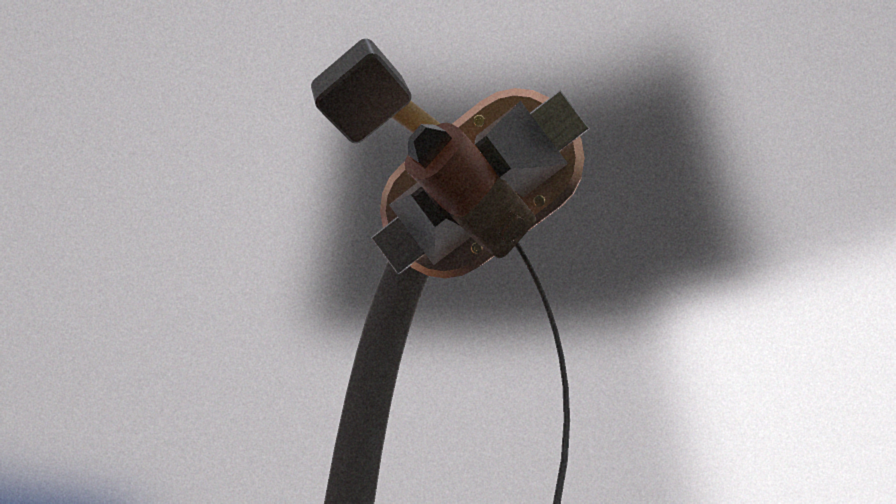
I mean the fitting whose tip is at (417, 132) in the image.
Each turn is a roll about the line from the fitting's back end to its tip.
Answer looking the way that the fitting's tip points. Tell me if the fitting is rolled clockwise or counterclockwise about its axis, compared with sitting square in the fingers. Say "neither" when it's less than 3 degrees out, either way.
Clockwise
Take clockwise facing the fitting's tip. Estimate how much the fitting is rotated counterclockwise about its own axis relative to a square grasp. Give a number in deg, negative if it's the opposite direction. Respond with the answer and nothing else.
17
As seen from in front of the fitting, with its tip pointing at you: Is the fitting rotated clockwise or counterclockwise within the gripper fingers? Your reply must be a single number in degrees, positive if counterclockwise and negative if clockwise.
17
